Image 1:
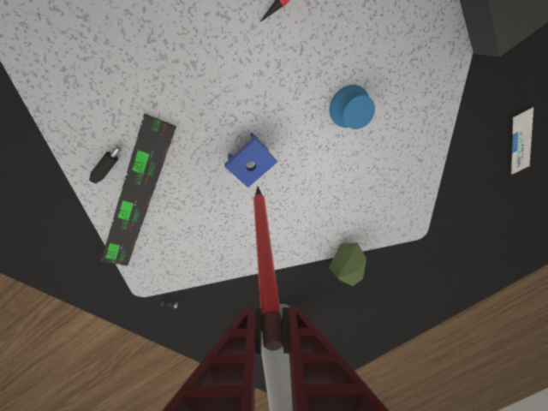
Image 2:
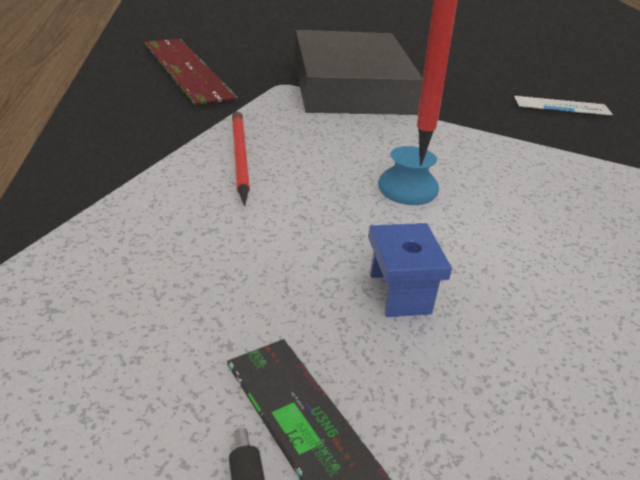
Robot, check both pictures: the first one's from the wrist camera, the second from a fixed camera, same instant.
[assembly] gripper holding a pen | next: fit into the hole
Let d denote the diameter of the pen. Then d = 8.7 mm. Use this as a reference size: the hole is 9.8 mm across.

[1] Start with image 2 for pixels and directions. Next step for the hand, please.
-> Tilt the pen's rear end 5° away from the viewer, pivoting on its leading end. Shift the pen 3.1 mm to the right and 1.1 mm toward the viewer. Then guide it straight in.
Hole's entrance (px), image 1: x=251, y=166
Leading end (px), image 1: x=257, y=186
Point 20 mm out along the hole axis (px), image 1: x=253, y=176
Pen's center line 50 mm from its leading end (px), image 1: x=261, y=223
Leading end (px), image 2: x=420, y=165
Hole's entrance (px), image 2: x=411, y=246
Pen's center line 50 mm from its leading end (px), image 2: x=436, y=59
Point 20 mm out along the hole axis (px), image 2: x=418, y=212
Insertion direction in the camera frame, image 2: [-0.07, 0.81, 0.58]
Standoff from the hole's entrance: 43.9 mm
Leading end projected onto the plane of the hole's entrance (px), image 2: x=405, y=244
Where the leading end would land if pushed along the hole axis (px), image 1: x=251, y=163
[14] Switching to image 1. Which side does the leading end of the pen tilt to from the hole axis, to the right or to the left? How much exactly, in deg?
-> Right, 5°
